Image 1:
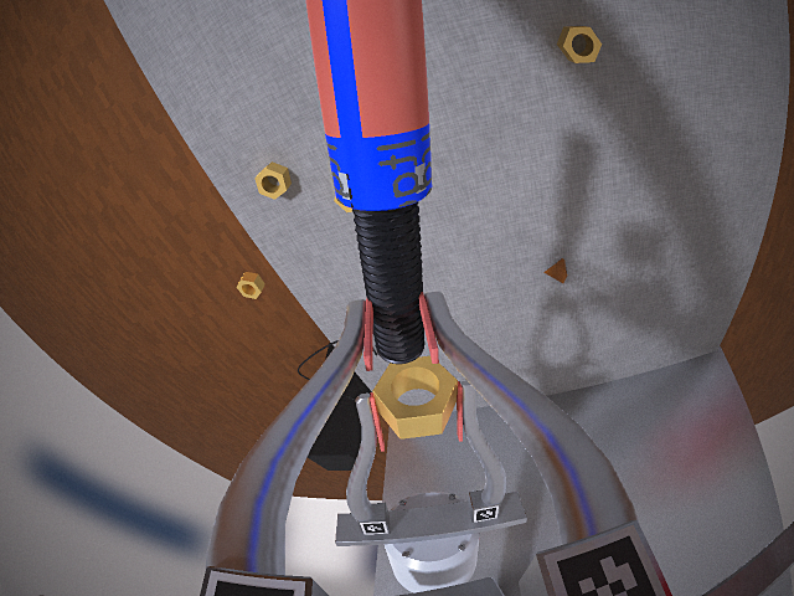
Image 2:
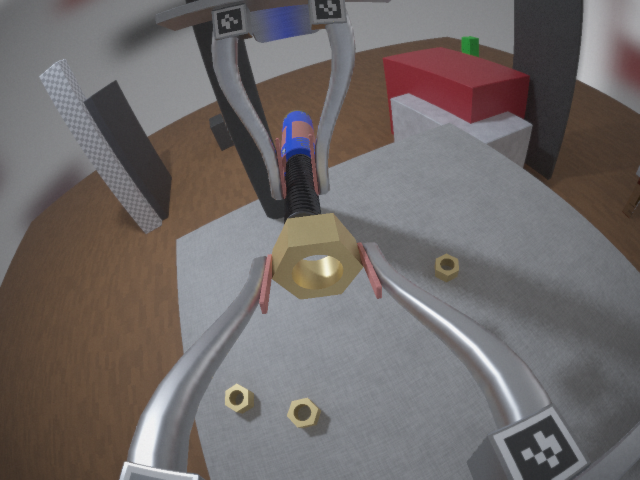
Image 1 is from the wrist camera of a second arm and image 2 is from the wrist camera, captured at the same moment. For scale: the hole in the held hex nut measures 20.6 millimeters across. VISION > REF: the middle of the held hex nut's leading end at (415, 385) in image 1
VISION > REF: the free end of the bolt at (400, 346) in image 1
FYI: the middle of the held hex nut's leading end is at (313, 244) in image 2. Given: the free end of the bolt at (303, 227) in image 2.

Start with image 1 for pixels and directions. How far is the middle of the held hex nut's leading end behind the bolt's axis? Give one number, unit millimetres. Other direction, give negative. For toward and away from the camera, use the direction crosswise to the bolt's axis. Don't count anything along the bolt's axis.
-6.0
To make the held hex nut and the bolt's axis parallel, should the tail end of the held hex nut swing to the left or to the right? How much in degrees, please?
Left, 1°
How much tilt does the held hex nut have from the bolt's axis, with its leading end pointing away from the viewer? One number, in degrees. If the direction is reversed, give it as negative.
1
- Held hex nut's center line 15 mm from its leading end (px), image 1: (417, 404)
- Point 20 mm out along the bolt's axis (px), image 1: (403, 376)
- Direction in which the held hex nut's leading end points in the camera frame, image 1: [-0.10, -0.77, -0.63]
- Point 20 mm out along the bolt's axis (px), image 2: (305, 256)
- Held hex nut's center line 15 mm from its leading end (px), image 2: (317, 269)
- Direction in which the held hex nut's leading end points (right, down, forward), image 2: [-0.10, -0.67, 0.74]
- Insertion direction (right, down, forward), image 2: [-0.08, -0.68, 0.73]
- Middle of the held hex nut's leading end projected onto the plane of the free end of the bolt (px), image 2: (311, 216)
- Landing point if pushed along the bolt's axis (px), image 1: (413, 356)
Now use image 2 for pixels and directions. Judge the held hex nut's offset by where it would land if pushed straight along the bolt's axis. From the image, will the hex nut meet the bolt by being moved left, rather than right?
Yes
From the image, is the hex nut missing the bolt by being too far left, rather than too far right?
No
